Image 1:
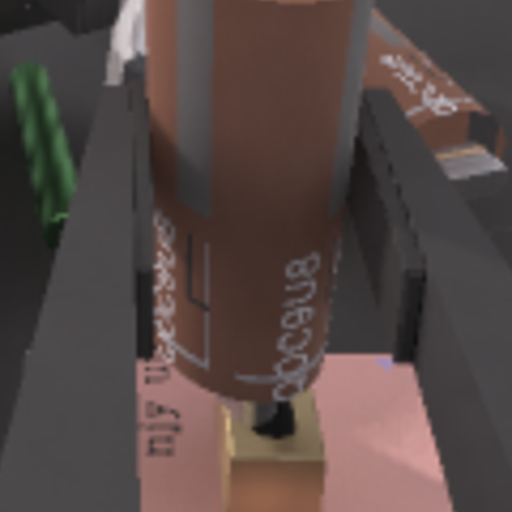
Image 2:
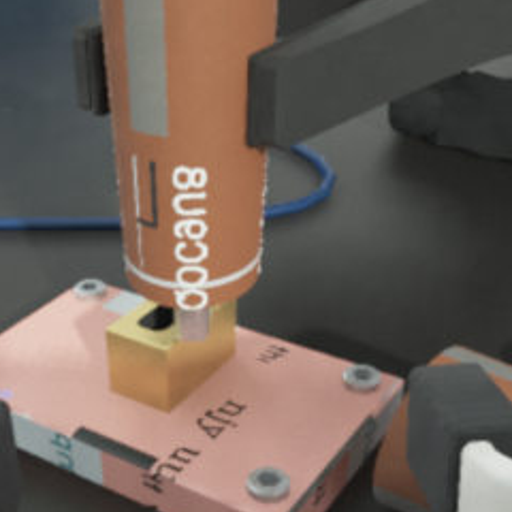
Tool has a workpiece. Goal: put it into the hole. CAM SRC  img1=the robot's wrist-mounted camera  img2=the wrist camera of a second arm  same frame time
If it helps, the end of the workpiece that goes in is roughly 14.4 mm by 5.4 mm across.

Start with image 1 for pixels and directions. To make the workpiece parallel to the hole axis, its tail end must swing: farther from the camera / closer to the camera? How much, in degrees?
0.0°

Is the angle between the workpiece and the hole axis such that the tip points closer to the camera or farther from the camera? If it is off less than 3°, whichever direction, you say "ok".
ok

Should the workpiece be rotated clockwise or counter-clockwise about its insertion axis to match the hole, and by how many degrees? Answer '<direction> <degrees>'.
clockwise 29.2

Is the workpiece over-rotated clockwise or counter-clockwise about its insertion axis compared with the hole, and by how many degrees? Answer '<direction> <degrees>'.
counter-clockwise 29.2

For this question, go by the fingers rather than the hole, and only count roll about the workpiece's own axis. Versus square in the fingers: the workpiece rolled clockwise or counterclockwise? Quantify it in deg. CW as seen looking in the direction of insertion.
29.2° counterclockwise
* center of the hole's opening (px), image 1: (269,396)
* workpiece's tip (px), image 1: (231,389)
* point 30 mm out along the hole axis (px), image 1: (283,206)
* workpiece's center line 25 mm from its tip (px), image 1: (241,234)
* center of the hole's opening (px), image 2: (172,309)
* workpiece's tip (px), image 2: (194,318)
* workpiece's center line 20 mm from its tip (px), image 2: (192,203)
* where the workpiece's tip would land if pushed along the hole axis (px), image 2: (194,319)
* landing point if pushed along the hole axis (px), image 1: (231,390)
